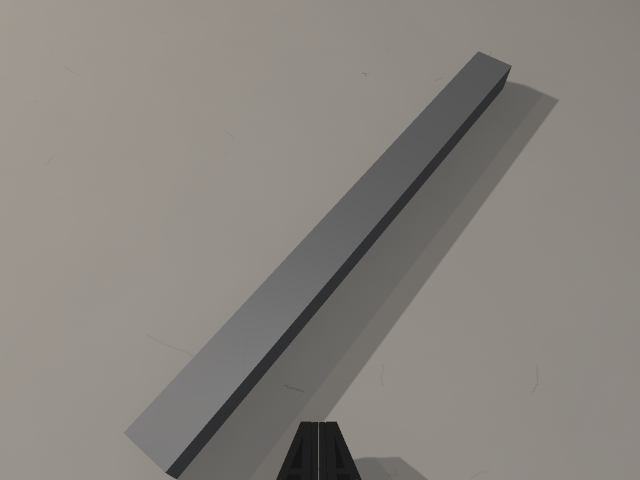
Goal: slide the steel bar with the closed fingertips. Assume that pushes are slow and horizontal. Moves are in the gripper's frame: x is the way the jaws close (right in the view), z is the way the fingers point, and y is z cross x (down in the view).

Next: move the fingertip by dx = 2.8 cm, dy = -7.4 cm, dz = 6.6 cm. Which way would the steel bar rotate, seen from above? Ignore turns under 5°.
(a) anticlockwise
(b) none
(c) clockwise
b

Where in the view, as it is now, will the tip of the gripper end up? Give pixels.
(377, 213)
